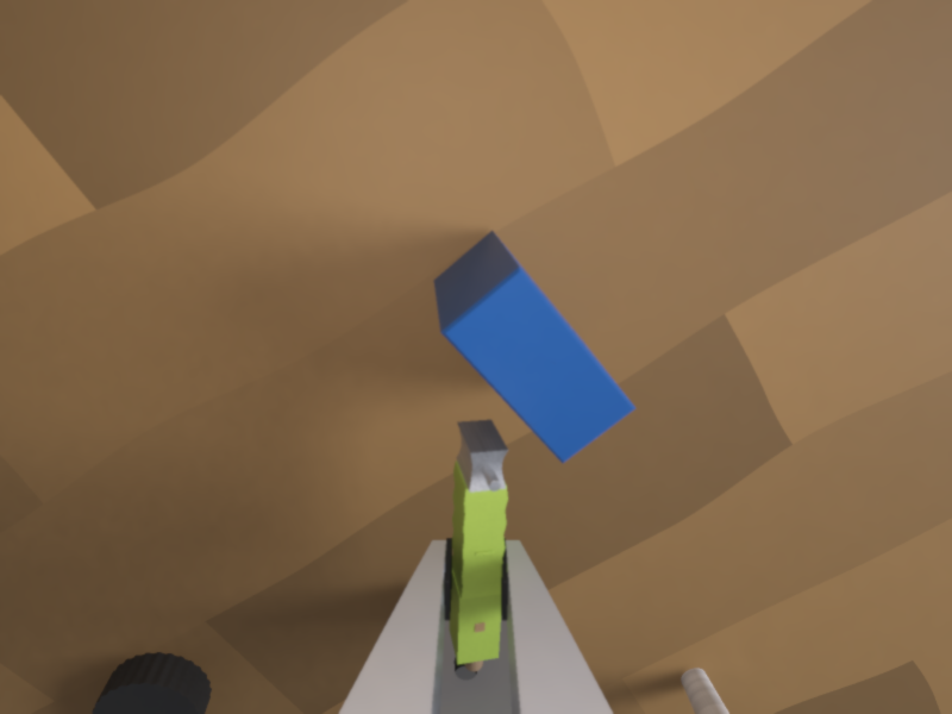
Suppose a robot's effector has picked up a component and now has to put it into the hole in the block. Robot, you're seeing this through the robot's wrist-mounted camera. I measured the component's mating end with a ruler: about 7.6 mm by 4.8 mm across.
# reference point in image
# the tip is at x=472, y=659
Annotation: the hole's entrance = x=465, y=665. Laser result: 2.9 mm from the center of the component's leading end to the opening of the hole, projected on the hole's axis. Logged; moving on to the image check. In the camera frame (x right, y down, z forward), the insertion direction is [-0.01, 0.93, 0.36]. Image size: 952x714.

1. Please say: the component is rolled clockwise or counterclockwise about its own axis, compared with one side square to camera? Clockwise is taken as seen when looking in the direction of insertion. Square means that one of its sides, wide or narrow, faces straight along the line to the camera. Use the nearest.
counterclockwise

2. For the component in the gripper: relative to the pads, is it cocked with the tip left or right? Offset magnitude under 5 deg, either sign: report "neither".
neither

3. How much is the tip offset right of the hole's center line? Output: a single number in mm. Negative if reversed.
1.7

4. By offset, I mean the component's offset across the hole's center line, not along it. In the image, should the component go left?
Yes

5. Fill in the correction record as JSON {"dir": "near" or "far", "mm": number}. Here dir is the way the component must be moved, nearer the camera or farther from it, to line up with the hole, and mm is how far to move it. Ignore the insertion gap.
{"dir": "far", "mm": 0.8}

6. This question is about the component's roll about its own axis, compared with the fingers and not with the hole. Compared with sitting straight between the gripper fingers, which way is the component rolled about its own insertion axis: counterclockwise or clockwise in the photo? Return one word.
counterclockwise

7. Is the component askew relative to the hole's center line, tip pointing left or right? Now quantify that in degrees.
left, 1 deg
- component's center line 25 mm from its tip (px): x=475, y=581
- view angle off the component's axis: 43 deg
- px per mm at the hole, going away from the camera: 3.3
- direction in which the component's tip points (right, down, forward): [-0.03, 0.94, 0.35]
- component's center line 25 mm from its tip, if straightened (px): x=473, y=582
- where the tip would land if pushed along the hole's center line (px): x=472, y=668
